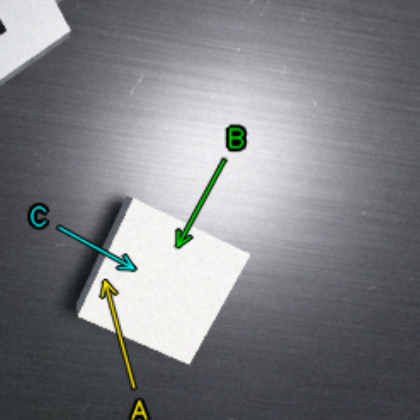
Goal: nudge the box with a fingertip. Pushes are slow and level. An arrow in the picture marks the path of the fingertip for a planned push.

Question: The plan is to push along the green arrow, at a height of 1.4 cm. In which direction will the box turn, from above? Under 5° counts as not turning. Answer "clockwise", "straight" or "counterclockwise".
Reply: straight

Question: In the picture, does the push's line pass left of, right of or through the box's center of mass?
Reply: Through it

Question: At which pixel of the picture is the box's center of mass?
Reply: (158, 280)

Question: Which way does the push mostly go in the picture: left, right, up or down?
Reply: down

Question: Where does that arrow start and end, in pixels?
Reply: From (224, 160) to (178, 245)
